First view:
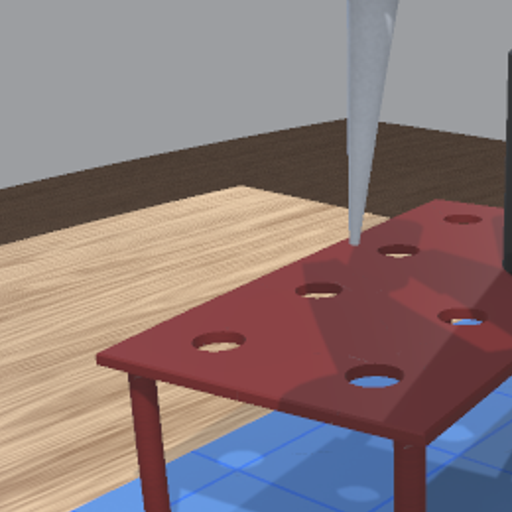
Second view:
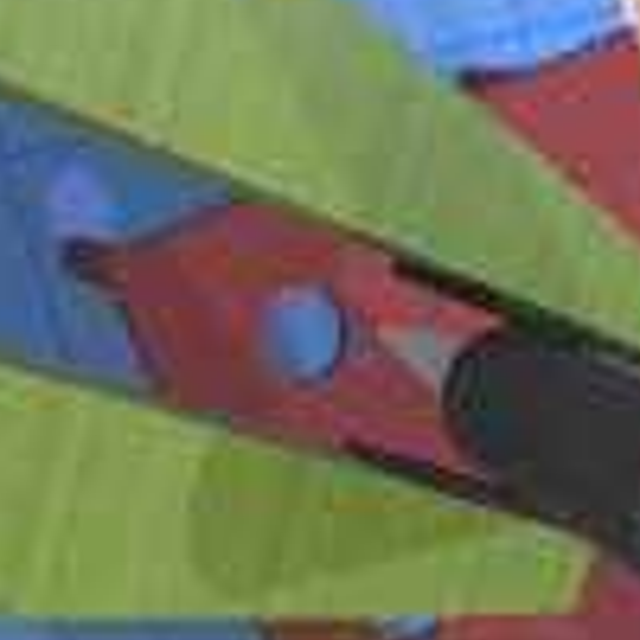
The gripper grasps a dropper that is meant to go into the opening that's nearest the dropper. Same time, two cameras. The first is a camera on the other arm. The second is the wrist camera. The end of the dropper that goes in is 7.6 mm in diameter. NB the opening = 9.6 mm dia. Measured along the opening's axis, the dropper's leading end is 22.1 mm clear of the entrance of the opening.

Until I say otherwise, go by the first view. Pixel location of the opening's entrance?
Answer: [374, 375]
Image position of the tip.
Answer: [354, 243]
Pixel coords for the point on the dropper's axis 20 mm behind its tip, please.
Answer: [363, 115]
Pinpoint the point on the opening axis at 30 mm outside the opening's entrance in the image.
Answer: [372, 191]
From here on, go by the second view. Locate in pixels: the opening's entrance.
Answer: [304, 334]
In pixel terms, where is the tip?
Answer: [385, 331]
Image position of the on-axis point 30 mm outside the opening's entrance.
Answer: [406, 372]
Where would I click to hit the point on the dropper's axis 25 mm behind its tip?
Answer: [459, 372]
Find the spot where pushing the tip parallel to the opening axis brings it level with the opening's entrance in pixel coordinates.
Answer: [311, 306]
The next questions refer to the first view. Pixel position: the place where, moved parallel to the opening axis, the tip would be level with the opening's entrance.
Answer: [356, 377]
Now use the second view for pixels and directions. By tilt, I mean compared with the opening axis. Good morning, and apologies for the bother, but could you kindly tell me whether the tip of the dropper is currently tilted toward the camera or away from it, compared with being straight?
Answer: Away
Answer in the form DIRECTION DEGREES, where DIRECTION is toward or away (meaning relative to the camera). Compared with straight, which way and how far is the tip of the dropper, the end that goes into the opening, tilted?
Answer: away 5
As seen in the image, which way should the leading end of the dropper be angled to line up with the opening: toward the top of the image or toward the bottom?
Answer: bottom
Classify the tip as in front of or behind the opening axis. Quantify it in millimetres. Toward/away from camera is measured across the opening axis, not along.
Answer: 0.0 mm
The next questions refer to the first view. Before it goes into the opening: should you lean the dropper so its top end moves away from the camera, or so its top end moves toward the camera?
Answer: away
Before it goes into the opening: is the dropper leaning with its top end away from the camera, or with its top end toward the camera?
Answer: toward
